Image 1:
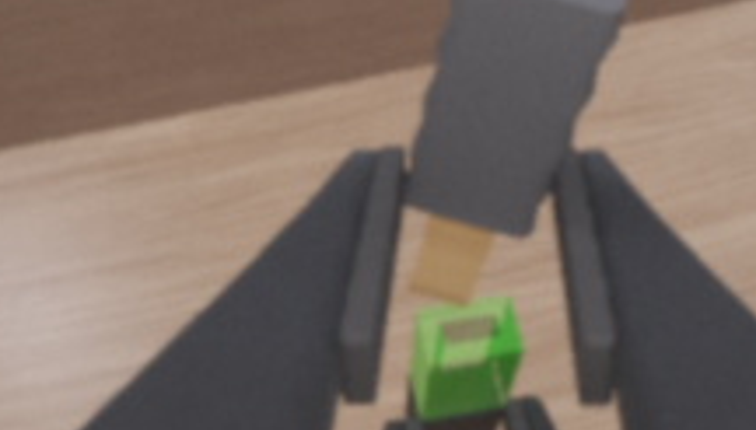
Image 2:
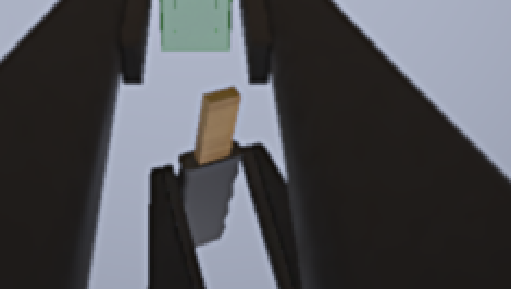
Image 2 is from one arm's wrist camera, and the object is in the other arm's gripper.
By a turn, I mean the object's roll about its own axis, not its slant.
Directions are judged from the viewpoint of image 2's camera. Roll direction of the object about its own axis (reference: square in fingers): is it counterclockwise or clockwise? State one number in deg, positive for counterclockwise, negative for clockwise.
+11.7

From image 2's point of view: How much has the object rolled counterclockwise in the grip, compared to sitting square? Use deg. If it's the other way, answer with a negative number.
+11.7

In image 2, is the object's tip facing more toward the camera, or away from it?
toward

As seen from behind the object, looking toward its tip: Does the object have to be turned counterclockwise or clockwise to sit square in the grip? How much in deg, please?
counterclockwise, 11.7°
